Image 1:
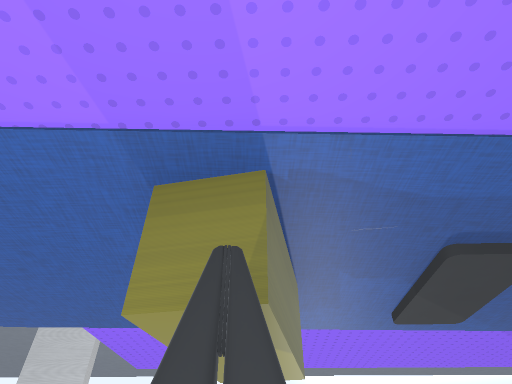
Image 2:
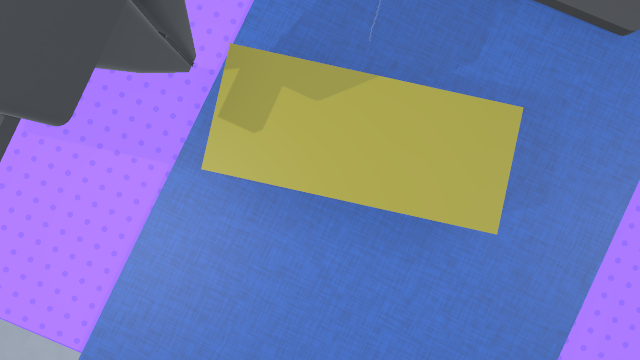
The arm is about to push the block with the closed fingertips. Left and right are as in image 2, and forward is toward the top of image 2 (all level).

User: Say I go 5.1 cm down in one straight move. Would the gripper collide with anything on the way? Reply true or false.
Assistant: false
